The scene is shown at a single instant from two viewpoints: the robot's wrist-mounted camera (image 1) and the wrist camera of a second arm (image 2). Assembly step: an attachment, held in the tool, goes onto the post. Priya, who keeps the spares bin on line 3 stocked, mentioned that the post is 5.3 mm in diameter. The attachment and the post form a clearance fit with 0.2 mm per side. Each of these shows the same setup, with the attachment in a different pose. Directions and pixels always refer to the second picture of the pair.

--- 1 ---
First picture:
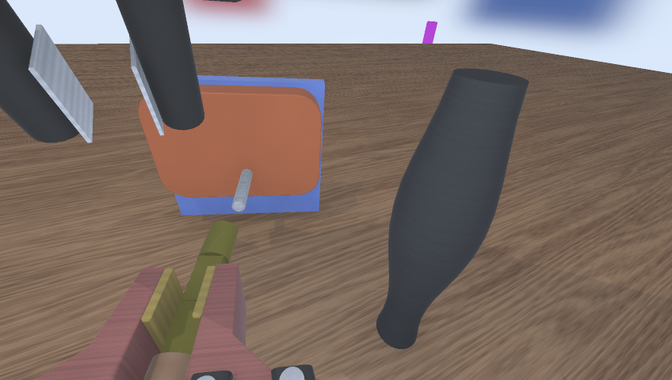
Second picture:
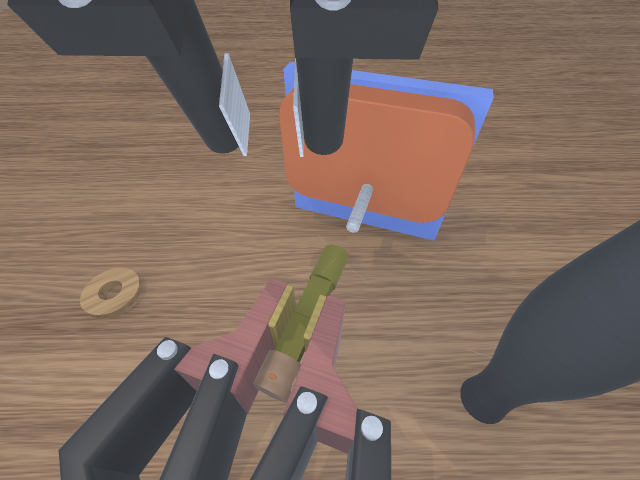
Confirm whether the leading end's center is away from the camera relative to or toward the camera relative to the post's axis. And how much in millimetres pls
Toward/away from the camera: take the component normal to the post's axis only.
toward, 3.8 mm

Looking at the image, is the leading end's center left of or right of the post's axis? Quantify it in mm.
left, 2.2 mm

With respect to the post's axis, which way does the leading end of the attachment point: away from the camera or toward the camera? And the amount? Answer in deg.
toward, 5 deg
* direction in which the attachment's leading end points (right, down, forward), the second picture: [0.39, -0.75, 0.53]

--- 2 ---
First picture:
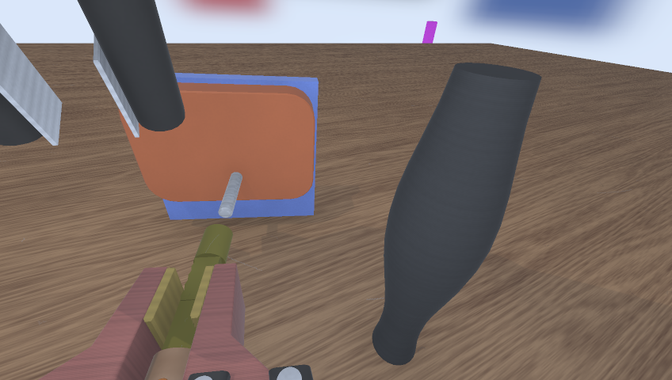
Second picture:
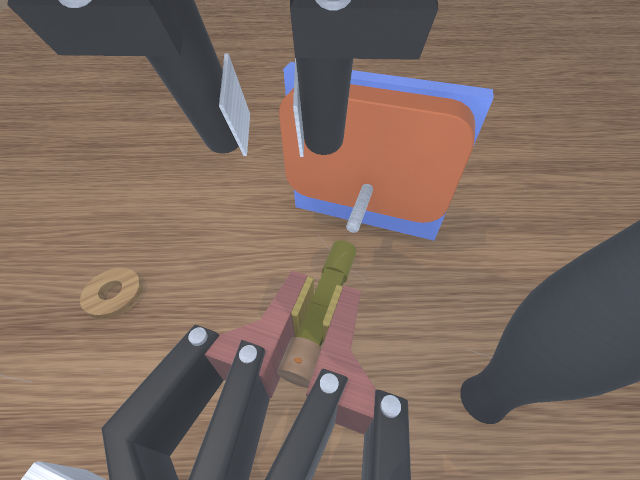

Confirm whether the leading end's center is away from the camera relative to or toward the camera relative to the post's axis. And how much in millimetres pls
0.0 mm

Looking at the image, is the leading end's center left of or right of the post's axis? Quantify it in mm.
0.0 mm

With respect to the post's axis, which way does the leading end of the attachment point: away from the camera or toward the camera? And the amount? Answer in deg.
0 deg
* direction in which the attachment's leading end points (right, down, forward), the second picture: [0.33, -0.72, 0.61]

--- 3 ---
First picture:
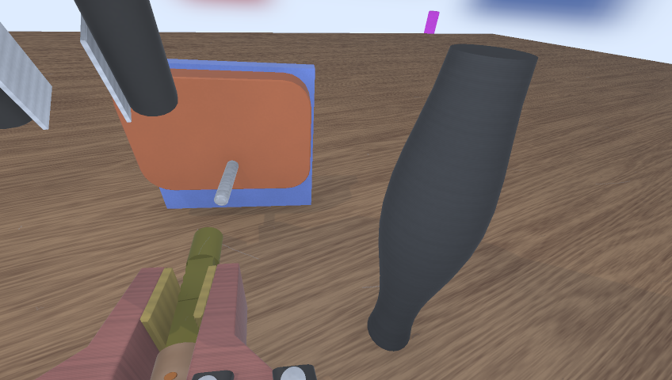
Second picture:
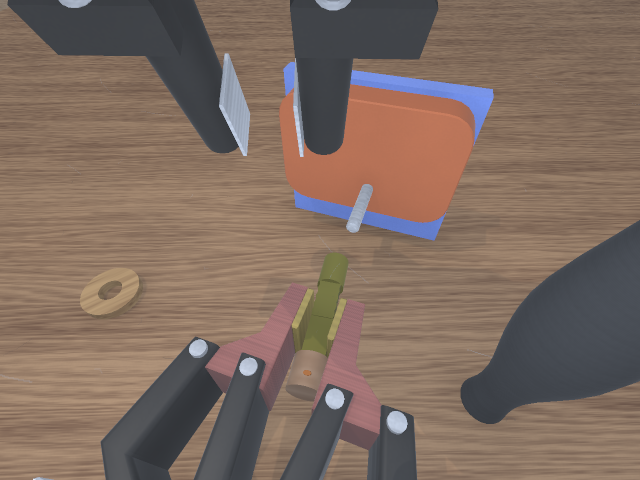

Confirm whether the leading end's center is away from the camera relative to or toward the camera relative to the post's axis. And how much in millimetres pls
away, 5.3 mm

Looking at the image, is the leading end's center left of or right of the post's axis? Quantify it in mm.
left, 1.2 mm

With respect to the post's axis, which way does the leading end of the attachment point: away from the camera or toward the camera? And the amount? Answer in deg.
away, 6 deg
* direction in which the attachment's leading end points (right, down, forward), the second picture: [0.21, -0.69, 0.69]

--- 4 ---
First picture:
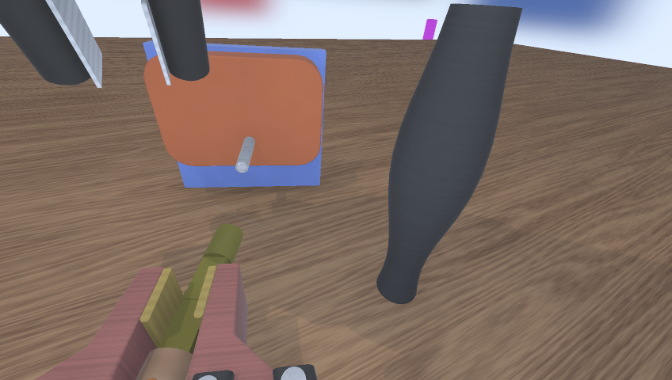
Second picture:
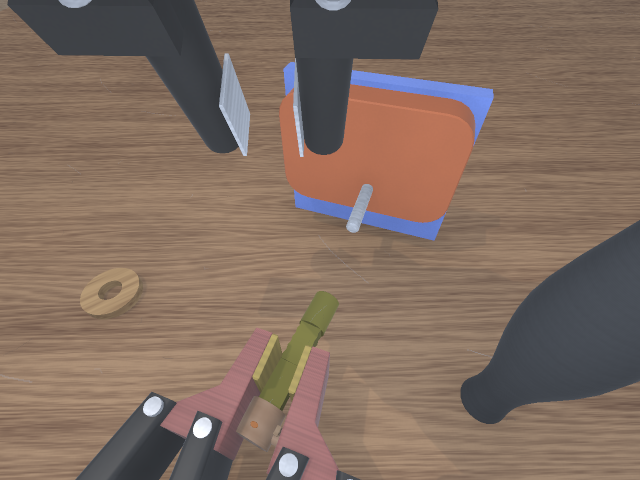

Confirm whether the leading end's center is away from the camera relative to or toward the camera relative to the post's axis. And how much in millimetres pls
away, 10.2 mm
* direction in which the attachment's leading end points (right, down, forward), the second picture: [0.44, -0.68, 0.58]

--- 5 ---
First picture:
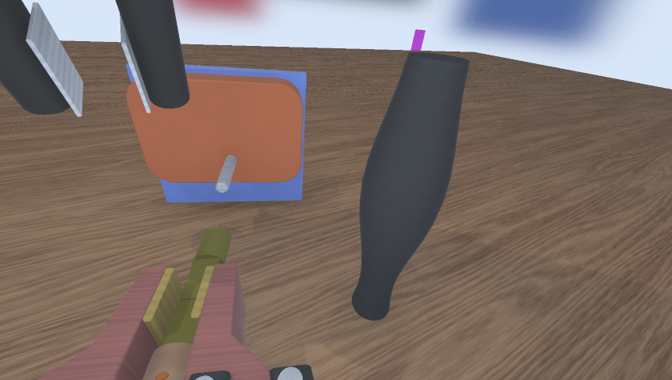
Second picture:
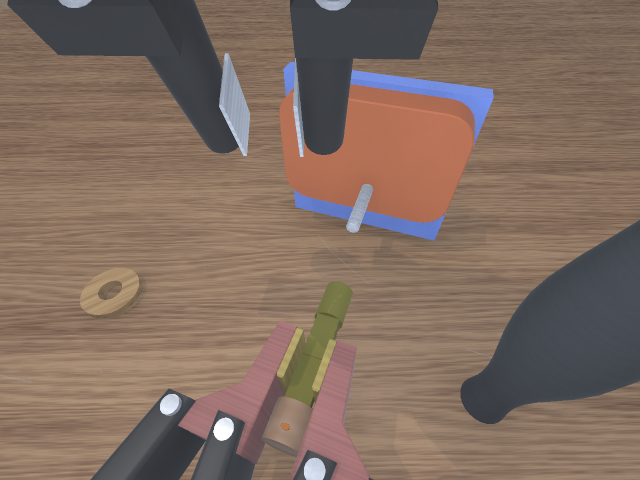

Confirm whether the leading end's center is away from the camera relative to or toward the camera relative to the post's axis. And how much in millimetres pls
away, 2.1 mm

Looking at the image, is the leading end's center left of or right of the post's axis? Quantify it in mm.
right, 3.7 mm

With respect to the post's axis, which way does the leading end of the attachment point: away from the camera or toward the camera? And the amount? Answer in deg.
away, 4 deg
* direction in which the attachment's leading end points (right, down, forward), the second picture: [0.33, -0.68, 0.66]
